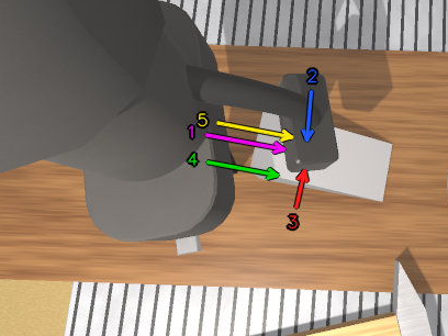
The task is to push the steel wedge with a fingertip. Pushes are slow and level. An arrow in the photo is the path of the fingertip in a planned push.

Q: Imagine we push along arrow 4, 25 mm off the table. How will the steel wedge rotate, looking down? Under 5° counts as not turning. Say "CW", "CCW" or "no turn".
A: CCW
